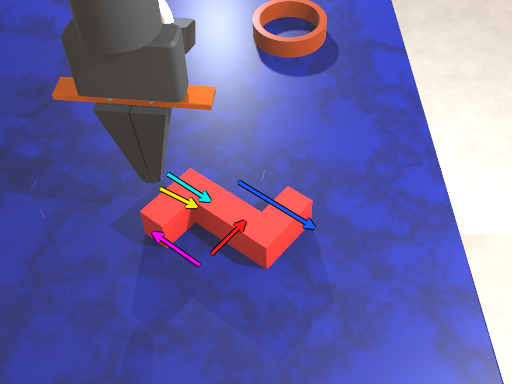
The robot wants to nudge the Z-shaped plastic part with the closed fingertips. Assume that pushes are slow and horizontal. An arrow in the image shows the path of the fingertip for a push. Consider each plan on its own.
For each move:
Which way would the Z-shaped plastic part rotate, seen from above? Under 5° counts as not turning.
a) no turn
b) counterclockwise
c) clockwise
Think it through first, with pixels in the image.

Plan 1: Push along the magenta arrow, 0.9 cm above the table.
Center of mass: [227, 217]
Path: [198, 264] to [153, 233]
Looking along the push, its line passes 5.4 cm left of the center of mass.
Pushing on the left turns it clockwise.
Answer: c

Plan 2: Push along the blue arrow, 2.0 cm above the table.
Center of mass: [227, 217]
Path: [239, 182] to [313, 227]
Looking along the push, its line passes 3.9 cm left of the center of mass.
Pushing on the left turns it clockwise.
Answer: c
